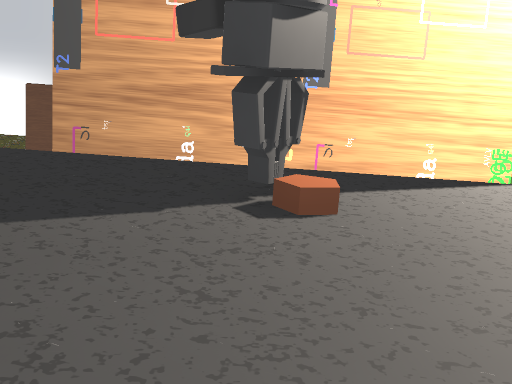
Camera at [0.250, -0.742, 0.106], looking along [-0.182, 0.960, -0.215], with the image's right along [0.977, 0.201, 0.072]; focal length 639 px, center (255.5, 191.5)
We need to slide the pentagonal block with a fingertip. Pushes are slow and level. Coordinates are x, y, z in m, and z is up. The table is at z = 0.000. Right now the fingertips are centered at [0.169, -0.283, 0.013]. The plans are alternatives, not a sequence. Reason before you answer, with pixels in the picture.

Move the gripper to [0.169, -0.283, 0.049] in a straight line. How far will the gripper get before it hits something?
Path of the gripper's tip: [265, 180] to [268, 132]
Height above the table: 0.013 m to 0.049 m
Nothing is in the way.
Answer: All the way

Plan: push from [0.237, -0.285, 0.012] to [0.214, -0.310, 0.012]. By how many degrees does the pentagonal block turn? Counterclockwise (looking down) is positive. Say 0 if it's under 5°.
Center of mass: [308, 194]
Path: [356, 192] to [320, 195]
Looking along the push, its line passes 0.015 m left of the center of mass.
Pushing on the left turns it clockwise.
Answer: -36

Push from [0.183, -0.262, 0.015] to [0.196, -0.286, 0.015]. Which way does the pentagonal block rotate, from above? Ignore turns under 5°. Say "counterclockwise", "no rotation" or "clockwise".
Center of mass: [308, 194]
Path: [287, 174] to [300, 182]
Looking along the push, its line passes 0.001 m right of the center of mass.
That leaves almost no lever to turn it.
Answer: no rotation

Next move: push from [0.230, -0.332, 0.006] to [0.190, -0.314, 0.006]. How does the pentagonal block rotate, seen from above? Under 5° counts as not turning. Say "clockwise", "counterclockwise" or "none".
Center of mass: [308, 194]
Path: [340, 214] to [285, 201]
Looking along the push, its line passes 0.019 m left of the center of mass.
Pushing on the left turns it clockwise.
Answer: clockwise

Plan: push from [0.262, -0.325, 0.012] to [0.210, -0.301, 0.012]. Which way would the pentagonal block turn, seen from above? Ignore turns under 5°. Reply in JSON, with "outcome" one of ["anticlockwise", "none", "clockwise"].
Center of mass: [308, 194]
Path: [391, 209] to [316, 192]
The line of the push goes through the center of mass.
That leaves almost no lever to turn it.
Answer: {"outcome": "none"}

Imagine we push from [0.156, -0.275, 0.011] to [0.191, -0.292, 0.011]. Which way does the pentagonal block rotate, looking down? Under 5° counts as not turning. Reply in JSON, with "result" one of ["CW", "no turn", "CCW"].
Center of mass: [308, 194]
Path: [249, 179] to [292, 188]
Looking along the push, its line passes 0.001 m left of the center of mass.
That leaves almost no lever to turn it.
Answer: {"result": "no turn"}

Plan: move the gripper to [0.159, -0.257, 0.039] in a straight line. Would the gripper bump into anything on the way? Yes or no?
Path of the gripper's tip: [265, 180] to [261, 139]
Height above the table: 0.013 m to 0.039 m
Nothing is in the way.
Answer: No

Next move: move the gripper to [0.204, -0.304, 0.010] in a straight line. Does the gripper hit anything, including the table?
Path of the gripper's tip: [265, 180] to [306, 194]
Height above the table: 0.013 m to 0.010 m
After 0.009 m, a finger hits the pentagonal block at [277, 178].
Answer: Yes.
